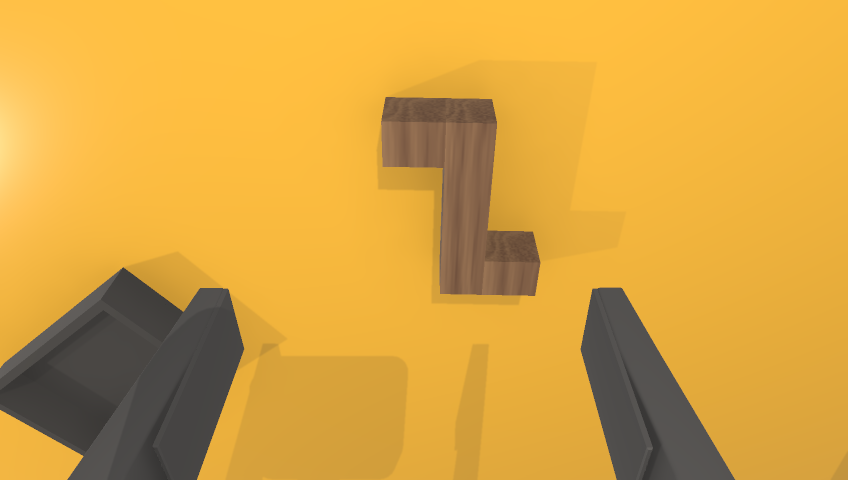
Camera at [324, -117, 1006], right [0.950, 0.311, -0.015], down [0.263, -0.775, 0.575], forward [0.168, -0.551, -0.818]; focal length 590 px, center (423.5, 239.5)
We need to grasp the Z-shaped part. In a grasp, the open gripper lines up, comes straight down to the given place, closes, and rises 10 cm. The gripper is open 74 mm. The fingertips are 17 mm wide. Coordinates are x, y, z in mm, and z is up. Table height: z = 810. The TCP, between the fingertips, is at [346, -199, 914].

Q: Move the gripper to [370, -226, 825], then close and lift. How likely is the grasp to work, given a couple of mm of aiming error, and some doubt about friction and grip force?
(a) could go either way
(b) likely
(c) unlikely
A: b
